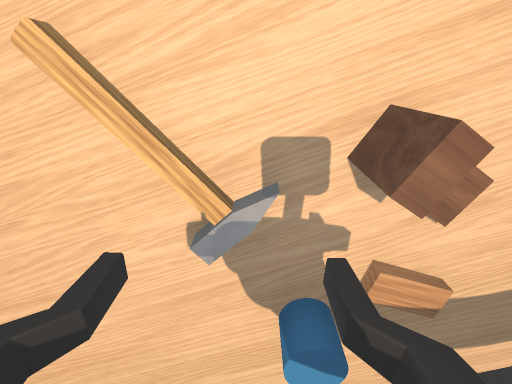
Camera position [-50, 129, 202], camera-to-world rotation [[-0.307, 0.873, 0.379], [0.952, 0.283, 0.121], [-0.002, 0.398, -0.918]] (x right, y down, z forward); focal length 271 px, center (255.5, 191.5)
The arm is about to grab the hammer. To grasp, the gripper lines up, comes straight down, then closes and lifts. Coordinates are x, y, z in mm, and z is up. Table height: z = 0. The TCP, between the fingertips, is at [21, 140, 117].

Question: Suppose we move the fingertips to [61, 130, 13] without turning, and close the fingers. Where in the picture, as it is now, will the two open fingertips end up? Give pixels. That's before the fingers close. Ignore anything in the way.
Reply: [164, 217] and [263, 220]

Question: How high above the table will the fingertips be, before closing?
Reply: 13 mm

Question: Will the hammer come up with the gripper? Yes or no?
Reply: Yes

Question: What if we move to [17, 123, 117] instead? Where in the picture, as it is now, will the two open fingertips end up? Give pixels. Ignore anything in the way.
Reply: [83, 248] and [289, 253]

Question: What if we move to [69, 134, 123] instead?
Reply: [93, 357] and [272, 361]

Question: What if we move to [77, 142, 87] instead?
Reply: [140, 309] and [276, 312]

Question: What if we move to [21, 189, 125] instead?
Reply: [245, 312] and [447, 317]

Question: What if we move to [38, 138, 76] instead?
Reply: [151, 241] and [292, 244]

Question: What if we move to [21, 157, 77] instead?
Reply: [191, 225] and [336, 229]

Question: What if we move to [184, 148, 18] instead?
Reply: [159, 333] and [240, 334]
